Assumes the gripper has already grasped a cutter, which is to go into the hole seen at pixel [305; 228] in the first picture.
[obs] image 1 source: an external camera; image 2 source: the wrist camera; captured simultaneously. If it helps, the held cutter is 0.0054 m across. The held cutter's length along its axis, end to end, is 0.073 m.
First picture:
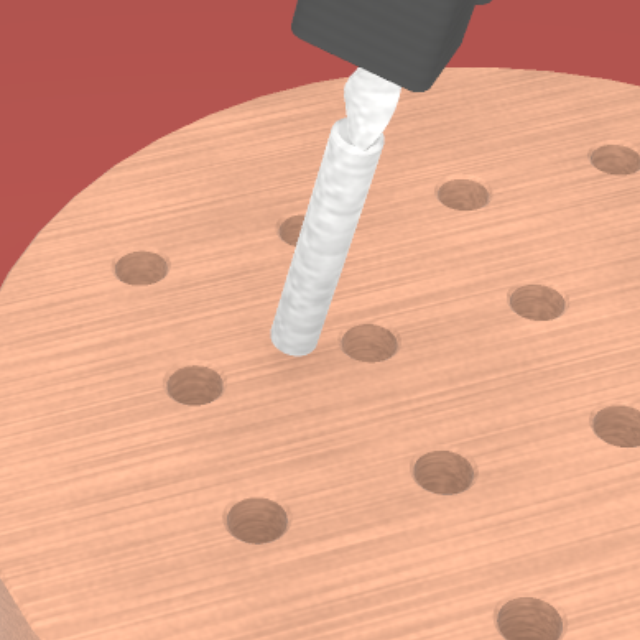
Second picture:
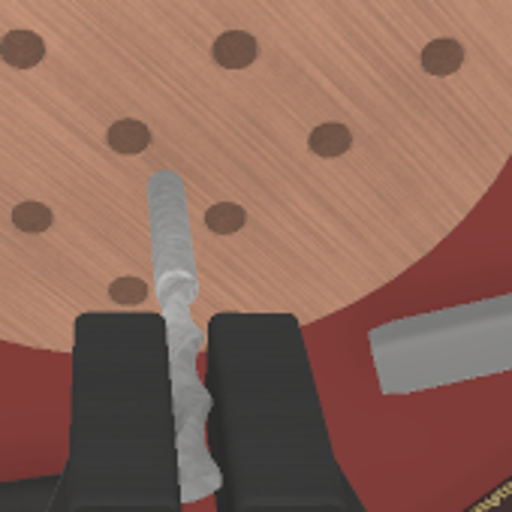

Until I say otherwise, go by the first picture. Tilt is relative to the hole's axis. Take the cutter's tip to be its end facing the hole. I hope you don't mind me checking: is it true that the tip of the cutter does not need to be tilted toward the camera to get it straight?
No

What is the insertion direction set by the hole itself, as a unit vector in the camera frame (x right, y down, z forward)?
[0.04, 0.74, 0.67]

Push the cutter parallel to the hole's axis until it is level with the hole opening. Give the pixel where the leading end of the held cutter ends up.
(292, 350)

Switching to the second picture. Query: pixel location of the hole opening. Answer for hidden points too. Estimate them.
(32, 219)

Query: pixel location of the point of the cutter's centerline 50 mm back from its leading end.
(184, 364)

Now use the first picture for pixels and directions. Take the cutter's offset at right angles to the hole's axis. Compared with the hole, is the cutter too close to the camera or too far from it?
Too close

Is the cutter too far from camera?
No

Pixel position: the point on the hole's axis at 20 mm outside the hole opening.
(308, 94)

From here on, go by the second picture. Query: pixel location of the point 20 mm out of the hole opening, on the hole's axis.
(22, 306)

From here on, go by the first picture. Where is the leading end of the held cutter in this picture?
(292, 340)

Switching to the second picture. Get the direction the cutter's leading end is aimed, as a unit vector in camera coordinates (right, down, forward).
[0.00, -0.54, 0.84]

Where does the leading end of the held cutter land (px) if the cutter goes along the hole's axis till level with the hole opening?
(165, 178)

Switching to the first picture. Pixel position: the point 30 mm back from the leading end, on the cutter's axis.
(352, 151)

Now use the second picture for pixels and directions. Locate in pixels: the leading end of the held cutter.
(165, 185)
